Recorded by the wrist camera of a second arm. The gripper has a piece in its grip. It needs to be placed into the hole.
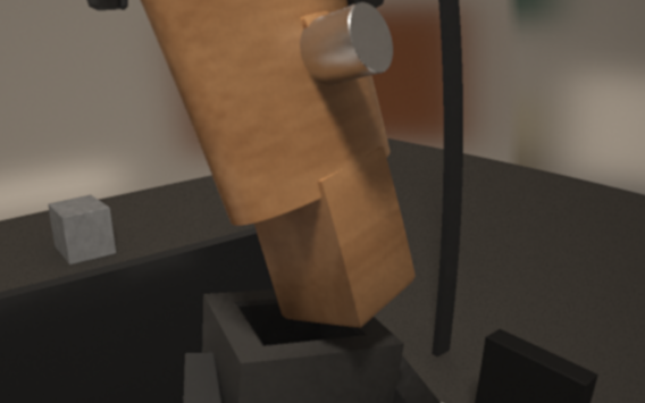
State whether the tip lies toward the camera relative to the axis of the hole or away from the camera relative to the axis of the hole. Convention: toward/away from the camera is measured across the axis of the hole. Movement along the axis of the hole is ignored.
Toward
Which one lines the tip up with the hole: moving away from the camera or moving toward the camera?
Away
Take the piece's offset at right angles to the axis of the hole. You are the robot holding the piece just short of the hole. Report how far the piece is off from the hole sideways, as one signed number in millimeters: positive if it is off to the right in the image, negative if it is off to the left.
+11.2 mm
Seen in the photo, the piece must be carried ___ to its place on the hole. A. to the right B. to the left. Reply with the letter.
B
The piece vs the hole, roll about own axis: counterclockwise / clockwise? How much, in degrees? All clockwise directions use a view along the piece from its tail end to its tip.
Counterclockwise, 28 degrees
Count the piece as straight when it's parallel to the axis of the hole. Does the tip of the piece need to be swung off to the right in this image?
No.
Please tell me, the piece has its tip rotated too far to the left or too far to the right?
Too far to the right.
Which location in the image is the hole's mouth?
(297, 317)
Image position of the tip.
(350, 300)
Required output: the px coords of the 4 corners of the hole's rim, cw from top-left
(238, 303), (323, 296), (361, 333), (265, 344)
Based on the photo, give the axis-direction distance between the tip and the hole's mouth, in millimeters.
7.7 mm
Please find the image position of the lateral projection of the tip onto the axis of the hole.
(299, 286)
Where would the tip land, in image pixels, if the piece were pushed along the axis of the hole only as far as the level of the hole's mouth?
(346, 333)
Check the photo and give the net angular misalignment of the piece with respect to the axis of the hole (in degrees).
19 degrees
